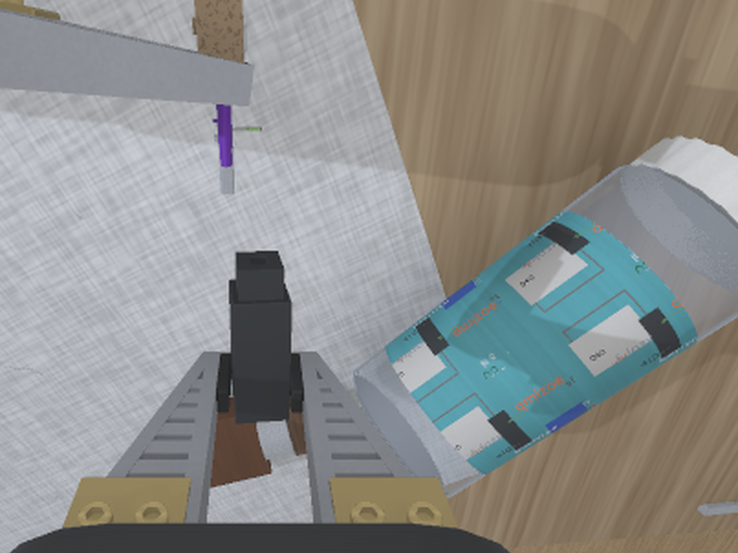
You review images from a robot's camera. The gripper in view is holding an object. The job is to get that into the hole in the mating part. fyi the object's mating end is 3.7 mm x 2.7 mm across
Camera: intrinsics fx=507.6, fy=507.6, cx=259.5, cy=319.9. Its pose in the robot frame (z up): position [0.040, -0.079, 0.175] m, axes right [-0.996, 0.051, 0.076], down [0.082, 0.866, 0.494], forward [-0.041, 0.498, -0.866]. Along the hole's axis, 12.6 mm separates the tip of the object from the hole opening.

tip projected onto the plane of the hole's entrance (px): (229, 251)
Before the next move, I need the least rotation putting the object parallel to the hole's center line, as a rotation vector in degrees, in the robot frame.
[3, 0, -1]
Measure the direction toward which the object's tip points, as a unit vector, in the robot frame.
[0.03, 1.00, -0.03]
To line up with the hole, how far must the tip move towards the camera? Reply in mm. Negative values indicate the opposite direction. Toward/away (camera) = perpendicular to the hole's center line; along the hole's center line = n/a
4.8
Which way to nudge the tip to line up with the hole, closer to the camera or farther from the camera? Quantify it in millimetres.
closer, 4.8 mm
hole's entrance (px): (258, 260)
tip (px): (227, 191)
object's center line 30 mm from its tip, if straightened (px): (221, 14)
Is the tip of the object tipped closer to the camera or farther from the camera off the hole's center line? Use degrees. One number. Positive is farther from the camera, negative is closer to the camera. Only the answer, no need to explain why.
3
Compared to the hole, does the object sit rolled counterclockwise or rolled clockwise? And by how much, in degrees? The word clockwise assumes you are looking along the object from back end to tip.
Hard to tell from this view: probably between 35 deg clockwise and 11 deg counterclockwise. A closer look or another angle would help.
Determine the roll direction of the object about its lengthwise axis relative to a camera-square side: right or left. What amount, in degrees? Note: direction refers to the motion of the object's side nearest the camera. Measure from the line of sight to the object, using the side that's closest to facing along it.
Hard to tell from this view: somewhere between 12 deg left and 34 deg right. A closer look or another angle would help.
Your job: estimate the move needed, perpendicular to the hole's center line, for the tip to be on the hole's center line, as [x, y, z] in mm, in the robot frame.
[-5.7, 0.2, 5.1]
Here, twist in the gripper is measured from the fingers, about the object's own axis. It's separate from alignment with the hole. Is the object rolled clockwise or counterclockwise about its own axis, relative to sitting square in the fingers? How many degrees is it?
Unclear from this view: probably between 17 deg clockwise and 29 deg counterclockwise. A closer look or another angle would help.
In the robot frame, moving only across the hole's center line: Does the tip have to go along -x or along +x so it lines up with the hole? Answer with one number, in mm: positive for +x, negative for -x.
-5.7
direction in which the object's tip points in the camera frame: [0.01, 0.85, 0.52]
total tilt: 3 deg
